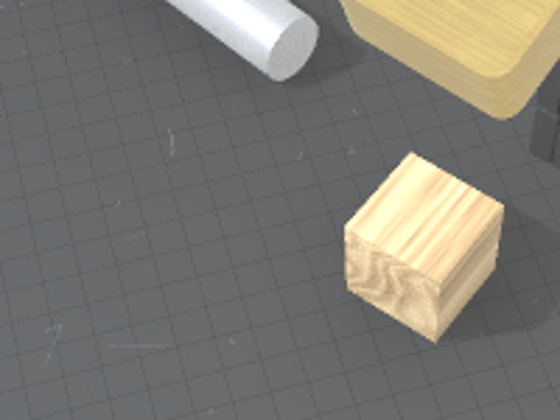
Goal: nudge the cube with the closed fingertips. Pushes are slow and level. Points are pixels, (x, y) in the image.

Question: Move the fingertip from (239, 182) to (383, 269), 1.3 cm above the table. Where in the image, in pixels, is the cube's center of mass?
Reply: (423, 248)

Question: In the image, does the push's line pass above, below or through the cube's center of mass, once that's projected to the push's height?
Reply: Below it

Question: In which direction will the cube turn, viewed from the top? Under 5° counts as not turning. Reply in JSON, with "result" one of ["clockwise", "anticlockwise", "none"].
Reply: {"result": "anticlockwise"}
